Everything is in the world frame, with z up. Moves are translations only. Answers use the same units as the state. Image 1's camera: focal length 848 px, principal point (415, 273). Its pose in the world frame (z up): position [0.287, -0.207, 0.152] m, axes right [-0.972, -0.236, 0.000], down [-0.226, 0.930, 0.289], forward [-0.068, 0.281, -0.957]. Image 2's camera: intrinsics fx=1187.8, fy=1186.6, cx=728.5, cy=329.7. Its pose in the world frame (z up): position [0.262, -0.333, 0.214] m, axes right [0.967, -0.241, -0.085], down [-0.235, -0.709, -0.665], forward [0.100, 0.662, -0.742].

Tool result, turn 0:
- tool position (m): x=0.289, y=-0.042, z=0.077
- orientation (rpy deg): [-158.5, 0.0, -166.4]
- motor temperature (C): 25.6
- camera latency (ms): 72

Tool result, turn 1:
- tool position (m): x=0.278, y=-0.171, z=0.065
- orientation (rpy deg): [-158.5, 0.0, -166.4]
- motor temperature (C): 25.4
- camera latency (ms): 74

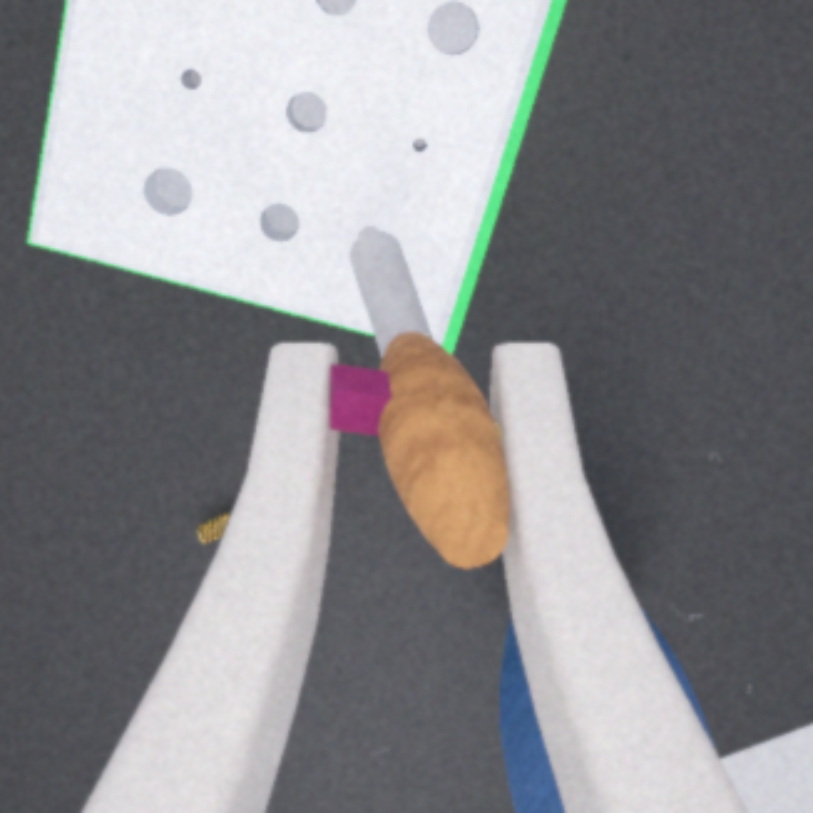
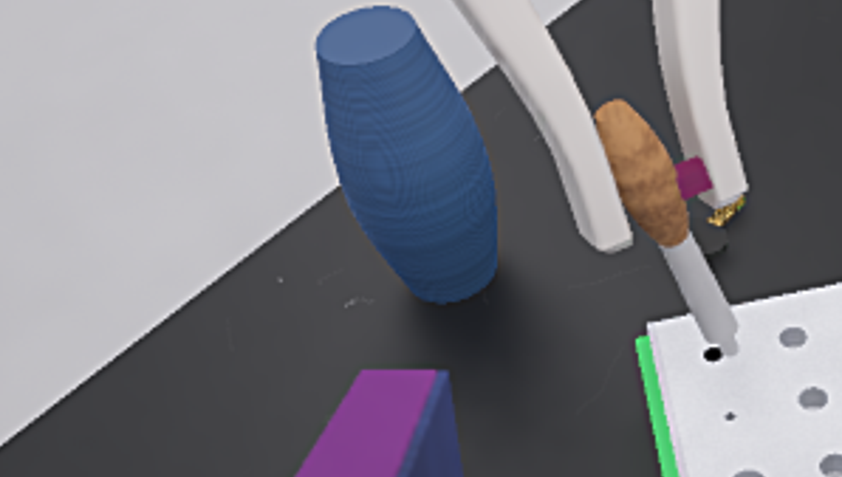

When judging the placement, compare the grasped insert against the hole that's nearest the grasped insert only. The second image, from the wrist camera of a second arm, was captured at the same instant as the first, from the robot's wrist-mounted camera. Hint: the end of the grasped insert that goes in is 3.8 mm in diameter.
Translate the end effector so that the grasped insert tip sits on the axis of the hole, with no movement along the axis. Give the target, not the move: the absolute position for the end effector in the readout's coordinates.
x=0.275, y=-0.169, z=0.065
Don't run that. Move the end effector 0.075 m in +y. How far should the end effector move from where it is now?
x=0.000, y=0.075, z=0.000
